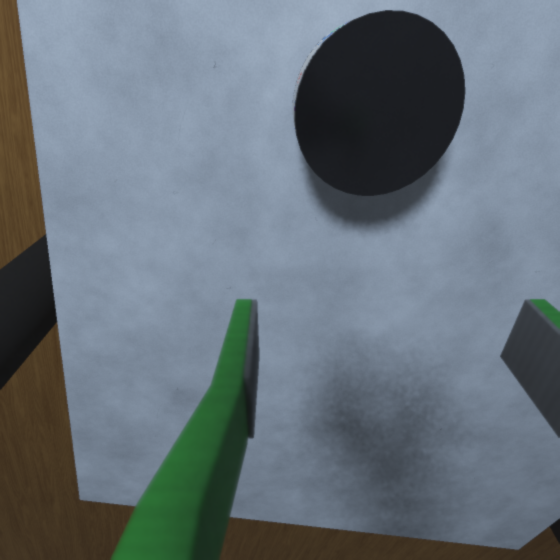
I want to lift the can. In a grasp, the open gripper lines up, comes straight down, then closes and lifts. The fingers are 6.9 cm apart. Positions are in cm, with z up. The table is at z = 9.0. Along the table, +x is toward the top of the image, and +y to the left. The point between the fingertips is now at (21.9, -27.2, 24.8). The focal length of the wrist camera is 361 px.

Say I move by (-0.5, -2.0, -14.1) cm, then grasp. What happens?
A finger catches its edge, and pushes it aside.
